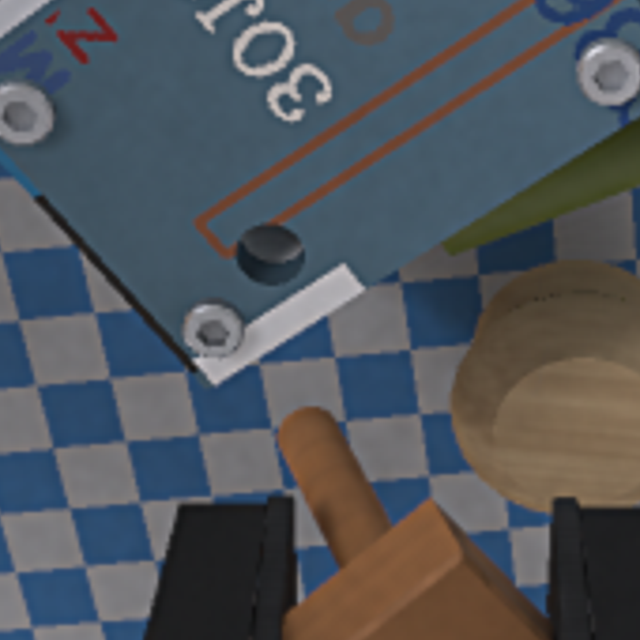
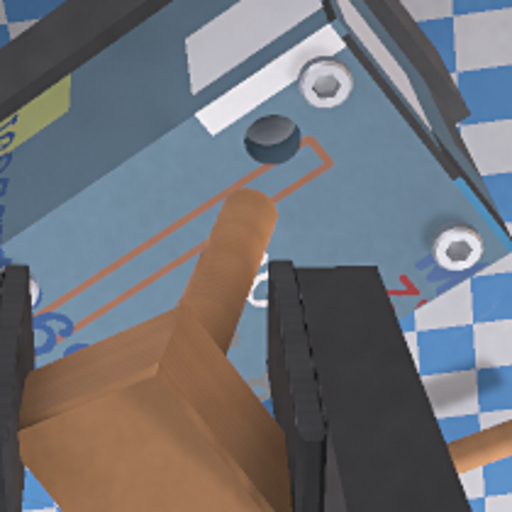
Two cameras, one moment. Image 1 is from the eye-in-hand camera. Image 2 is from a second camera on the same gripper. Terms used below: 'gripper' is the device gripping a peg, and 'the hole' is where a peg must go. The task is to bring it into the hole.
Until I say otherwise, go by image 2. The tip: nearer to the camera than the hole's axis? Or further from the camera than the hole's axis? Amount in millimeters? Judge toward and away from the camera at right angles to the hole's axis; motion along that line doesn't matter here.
nearer, 6.1 mm
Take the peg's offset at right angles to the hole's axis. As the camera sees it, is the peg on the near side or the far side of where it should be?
the near side
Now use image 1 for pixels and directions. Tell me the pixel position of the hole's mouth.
(270, 255)
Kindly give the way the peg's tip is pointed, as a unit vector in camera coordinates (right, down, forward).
[-0.30, -0.52, 0.80]
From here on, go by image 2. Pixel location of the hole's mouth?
(272, 140)
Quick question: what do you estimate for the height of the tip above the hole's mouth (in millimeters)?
23.7 mm
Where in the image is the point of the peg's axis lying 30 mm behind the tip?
(166, 415)
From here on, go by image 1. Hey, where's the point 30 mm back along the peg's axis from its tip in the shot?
(407, 626)
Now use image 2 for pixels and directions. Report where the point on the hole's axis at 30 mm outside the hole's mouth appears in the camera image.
(307, 291)
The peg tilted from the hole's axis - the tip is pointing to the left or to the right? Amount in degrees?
right, 19°
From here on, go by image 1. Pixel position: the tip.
(307, 433)
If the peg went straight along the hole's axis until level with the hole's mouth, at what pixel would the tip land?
(323, 302)
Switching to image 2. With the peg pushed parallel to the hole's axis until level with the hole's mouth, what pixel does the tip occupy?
(230, 102)
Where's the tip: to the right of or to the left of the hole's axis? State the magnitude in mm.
left, 4.0 mm
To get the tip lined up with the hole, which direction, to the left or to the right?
right
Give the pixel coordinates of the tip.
(250, 212)
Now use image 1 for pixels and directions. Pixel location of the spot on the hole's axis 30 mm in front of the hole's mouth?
(241, 421)
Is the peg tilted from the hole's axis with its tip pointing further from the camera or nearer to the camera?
further
